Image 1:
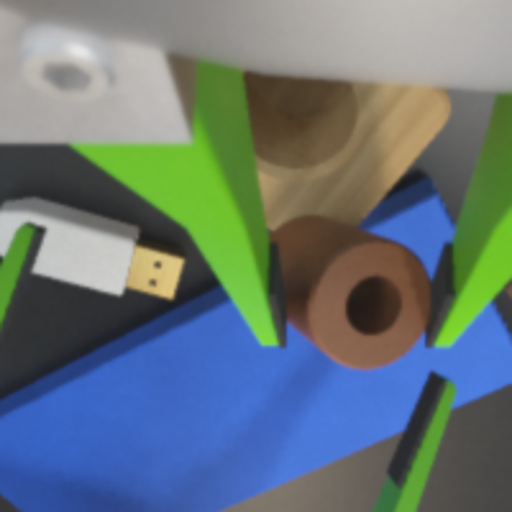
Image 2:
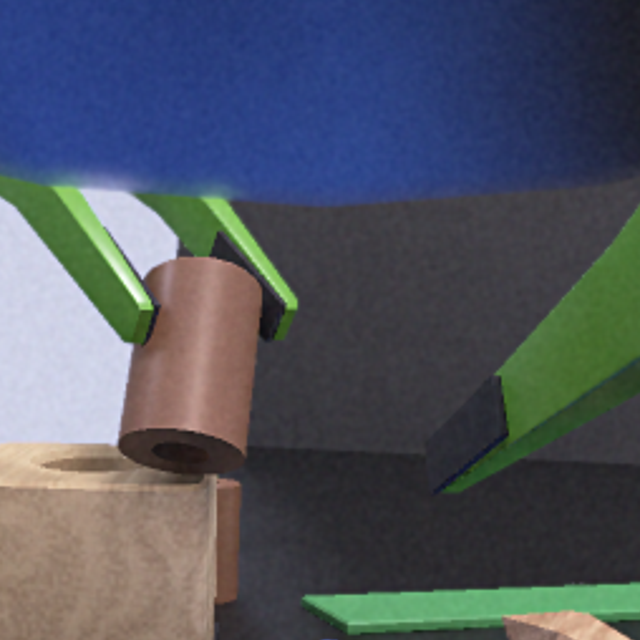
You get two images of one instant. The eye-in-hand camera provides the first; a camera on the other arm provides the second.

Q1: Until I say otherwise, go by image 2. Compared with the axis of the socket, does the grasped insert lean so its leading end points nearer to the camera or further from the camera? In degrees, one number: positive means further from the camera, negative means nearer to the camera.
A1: -30
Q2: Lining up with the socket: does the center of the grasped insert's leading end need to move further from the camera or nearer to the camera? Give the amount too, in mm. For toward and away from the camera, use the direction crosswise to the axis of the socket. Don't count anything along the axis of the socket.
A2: further, 24.3 mm
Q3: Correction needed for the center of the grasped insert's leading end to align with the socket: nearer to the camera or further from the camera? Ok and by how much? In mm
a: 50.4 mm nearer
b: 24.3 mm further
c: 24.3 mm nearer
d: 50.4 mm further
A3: b
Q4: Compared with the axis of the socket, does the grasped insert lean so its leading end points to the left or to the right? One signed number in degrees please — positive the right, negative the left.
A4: -8
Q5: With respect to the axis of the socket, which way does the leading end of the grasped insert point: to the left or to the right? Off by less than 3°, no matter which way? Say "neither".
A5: left
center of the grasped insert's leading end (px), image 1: (309,270)
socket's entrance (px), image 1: (294,115)
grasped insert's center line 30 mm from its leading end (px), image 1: (372,304)
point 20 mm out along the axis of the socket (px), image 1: (288,171)
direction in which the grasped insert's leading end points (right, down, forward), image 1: [-0.35, -0.25, 0.90]
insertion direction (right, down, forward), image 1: [0.00, -0.64, 0.77]
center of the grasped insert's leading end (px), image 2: (180,453)
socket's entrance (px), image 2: (96,459)
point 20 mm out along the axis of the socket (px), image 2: (95,353)
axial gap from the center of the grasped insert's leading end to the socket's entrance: 5.5 mm
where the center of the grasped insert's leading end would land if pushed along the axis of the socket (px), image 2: (179,486)
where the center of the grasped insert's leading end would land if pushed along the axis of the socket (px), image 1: (310,253)
